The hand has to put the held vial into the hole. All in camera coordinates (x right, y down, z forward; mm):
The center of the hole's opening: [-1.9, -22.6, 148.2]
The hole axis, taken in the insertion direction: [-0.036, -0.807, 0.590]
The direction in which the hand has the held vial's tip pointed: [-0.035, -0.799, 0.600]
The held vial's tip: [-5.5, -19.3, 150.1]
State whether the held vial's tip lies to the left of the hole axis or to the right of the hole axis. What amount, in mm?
Left, 4 mm
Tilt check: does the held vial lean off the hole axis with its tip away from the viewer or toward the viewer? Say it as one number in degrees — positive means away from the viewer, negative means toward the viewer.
1
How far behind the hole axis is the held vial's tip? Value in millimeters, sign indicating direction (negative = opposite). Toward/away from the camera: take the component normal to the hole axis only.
3
